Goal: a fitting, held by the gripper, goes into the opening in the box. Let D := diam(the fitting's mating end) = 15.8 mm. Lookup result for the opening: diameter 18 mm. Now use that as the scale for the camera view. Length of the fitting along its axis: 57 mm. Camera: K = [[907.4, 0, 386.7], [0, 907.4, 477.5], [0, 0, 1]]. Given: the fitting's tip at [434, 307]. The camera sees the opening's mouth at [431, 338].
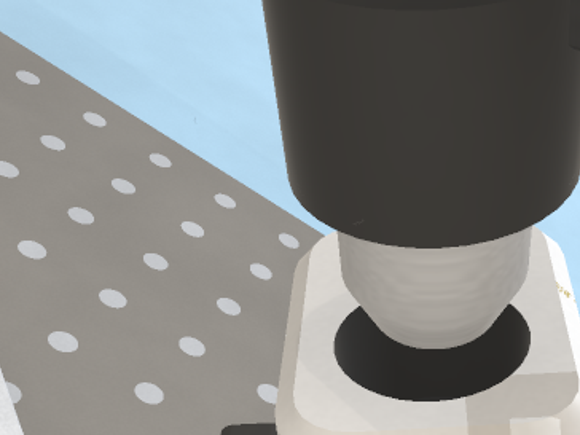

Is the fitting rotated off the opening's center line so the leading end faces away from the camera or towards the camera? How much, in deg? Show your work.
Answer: Leading end at [434, 307]
20 mm back along its center line: [432, 89]
If it were straight, that would be at [424, 77]
The difference has a component of 10.5 px towards the camera
At about 5.46 px/mm, that's 10.5 / 5.46 = 1.9 mm
Its rear end leans asin(1.9 / 20) = 5° that way, so its leading end points away from the camera
So: away, 5°

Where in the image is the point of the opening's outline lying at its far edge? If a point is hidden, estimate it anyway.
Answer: [429, 284]

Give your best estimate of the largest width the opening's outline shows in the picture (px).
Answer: 197 px

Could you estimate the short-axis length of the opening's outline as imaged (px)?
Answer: 117 px

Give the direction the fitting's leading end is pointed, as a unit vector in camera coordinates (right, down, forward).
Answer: [0.05, 0.64, 0.77]

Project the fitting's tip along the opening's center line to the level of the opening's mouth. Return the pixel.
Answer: [435, 338]
